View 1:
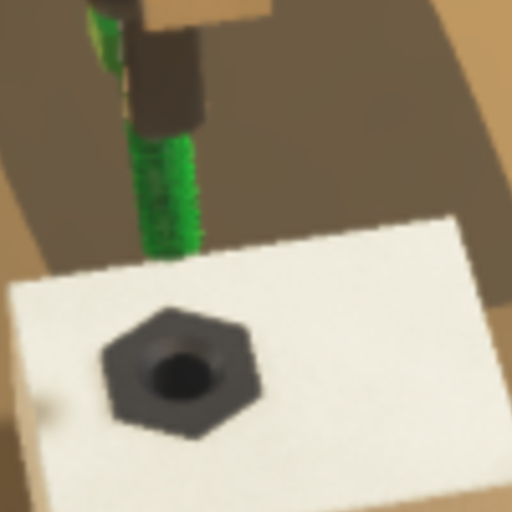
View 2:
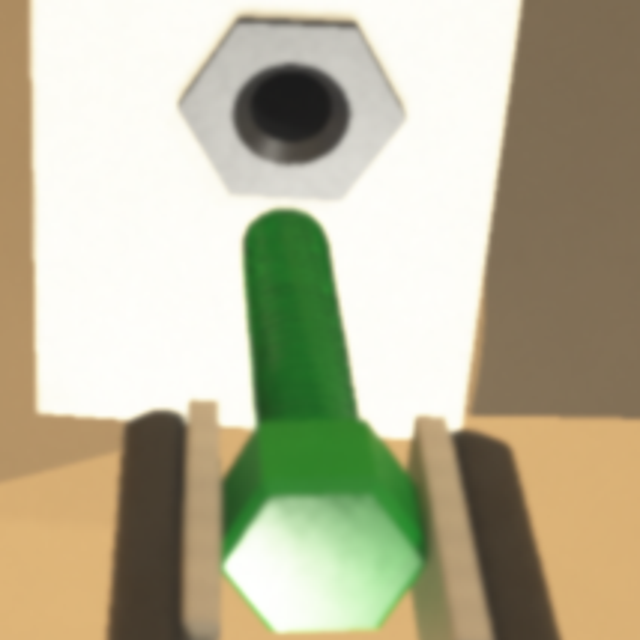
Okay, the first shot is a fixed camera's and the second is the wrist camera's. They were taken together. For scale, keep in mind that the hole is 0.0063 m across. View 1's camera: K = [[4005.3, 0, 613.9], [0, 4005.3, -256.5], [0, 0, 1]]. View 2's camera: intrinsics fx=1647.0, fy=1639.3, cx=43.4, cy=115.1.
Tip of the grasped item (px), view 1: [171, 242]
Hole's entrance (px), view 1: [181, 368]
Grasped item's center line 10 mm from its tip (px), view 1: [162, 167]
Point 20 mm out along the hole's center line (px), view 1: [177, 230]
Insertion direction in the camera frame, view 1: [-0.05, 0.77, 0.64]
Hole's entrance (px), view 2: [291, 115]
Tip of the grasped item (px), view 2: [284, 243]
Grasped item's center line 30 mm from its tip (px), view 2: [320, 543]
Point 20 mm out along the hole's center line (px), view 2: [292, 260]
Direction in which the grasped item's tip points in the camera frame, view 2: [0.07, -0.42, 0.90]
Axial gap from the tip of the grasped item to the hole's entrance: 19 mm
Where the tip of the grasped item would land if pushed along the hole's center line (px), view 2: [284, 107]
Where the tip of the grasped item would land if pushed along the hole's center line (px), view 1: [176, 373]
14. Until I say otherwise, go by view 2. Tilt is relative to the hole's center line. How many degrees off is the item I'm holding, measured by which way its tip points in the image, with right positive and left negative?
-3°
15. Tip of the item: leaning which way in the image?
Left
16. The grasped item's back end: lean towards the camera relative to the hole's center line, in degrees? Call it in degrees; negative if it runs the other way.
3
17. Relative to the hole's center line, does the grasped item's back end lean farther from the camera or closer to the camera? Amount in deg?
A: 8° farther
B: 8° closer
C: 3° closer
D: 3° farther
C
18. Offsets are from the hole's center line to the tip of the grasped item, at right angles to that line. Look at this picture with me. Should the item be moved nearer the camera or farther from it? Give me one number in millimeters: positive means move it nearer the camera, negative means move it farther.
-1 mm
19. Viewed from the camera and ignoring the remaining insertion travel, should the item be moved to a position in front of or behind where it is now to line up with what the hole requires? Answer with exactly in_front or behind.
behind
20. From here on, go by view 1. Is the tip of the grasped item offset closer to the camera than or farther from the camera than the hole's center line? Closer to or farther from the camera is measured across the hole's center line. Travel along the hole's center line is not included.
Closer
